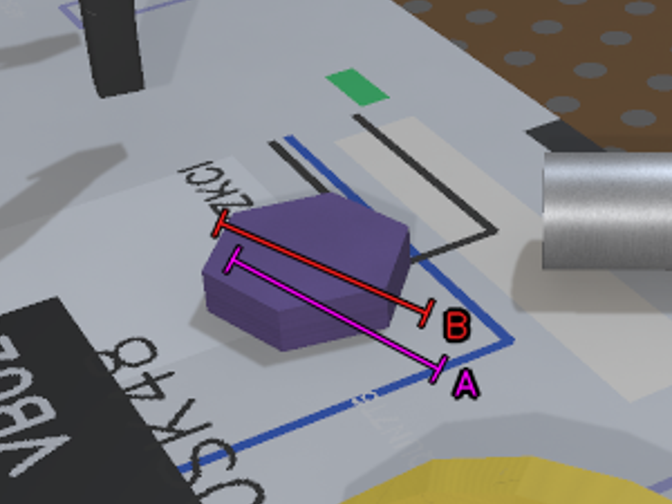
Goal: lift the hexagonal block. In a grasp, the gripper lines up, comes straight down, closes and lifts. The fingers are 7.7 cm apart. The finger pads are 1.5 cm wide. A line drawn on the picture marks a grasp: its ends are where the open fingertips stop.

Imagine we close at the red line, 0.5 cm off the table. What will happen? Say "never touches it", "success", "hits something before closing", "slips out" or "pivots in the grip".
success
